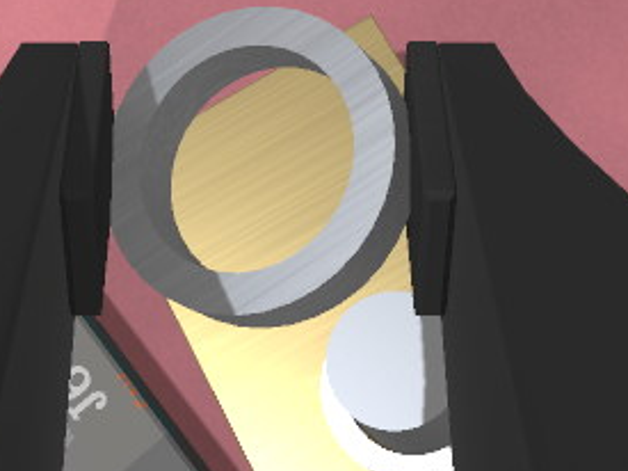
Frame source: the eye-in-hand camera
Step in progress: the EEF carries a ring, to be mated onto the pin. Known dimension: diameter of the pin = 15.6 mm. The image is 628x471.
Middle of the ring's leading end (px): (272, 175)
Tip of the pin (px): (394, 360)
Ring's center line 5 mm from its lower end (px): (245, 157)
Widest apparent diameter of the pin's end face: 140 px
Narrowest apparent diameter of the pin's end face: 137 px
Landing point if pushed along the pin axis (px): (397, 347)

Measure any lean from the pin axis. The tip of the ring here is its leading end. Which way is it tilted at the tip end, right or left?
right

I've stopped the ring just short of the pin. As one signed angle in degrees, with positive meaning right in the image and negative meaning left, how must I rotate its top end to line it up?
12°

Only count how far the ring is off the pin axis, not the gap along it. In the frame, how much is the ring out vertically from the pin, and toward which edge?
1.4 mm, toward the top edge

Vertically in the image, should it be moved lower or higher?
Lower
